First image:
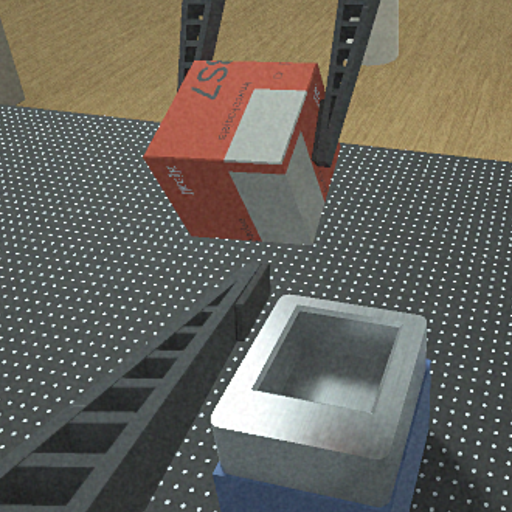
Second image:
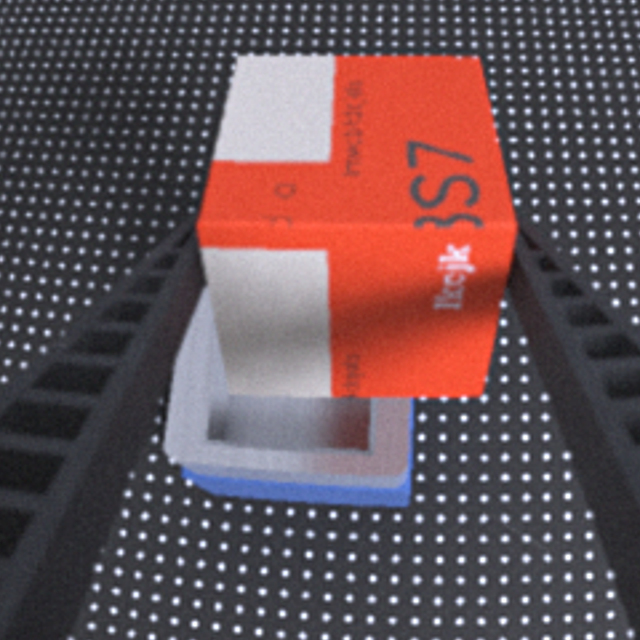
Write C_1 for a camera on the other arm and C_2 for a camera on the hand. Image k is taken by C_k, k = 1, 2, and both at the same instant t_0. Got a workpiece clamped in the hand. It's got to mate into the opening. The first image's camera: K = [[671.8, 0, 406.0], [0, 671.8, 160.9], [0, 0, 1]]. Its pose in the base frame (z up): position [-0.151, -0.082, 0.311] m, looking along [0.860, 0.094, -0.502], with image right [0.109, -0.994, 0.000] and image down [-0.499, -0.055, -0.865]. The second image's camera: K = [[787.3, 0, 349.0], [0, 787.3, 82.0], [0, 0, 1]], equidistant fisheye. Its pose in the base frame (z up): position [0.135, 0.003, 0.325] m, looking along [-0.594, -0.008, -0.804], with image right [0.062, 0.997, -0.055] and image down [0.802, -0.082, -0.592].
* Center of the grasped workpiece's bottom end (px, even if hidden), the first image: (269, 190)
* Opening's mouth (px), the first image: (331, 354)
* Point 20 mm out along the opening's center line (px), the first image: (329, 321)
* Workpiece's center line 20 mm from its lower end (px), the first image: (256, 159)
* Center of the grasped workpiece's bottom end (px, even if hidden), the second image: (356, 304)
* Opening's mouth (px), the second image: (292, 367)
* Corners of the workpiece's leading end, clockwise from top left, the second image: (256, 225), (457, 227), (478, 395), (232, 393)
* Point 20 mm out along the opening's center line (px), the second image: (283, 349)
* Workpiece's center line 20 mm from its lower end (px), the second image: (356, 240)
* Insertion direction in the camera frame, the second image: [0.06, 0.59, 0.80]
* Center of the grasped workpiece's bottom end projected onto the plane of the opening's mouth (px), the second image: (368, 391)
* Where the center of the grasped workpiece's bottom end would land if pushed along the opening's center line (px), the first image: (286, 334)

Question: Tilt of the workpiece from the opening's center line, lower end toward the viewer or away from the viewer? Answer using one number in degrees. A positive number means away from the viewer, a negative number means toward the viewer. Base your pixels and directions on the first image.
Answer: 18

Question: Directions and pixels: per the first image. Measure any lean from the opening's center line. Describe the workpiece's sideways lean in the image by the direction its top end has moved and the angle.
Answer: Left, 10°

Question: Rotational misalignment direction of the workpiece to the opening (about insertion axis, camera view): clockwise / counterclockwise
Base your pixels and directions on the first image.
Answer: counterclockwise

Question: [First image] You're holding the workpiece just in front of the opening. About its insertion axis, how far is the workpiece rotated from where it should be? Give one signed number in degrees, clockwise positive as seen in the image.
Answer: -3°

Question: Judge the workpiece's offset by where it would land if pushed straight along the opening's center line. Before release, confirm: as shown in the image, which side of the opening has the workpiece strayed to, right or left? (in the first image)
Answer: Left

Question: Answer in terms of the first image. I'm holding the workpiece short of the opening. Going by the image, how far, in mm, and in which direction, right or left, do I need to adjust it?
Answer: 20 mm, right

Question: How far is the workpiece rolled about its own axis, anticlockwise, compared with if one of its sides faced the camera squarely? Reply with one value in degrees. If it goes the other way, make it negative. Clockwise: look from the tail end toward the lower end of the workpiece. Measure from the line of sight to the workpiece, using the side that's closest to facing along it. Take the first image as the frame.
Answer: -34

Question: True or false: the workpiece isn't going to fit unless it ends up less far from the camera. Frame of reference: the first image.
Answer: True

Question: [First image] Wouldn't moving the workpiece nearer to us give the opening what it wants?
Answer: Yes
